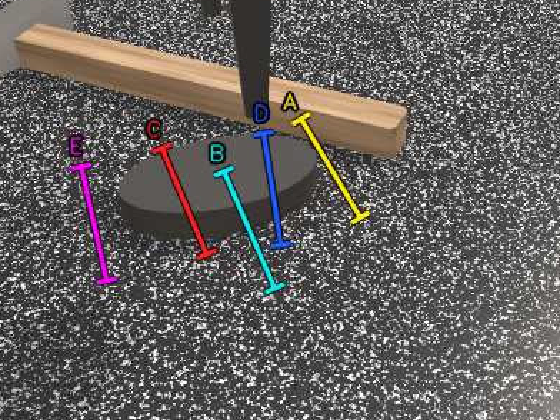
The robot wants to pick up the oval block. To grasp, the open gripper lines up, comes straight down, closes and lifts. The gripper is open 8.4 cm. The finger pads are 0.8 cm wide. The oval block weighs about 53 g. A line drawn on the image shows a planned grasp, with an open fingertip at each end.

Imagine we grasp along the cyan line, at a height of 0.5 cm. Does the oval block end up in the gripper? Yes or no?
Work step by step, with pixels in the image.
Open fingertips: (223, 171) and (274, 288)
Way in: a finger hits the oval block at (214, 156).
Answer: No
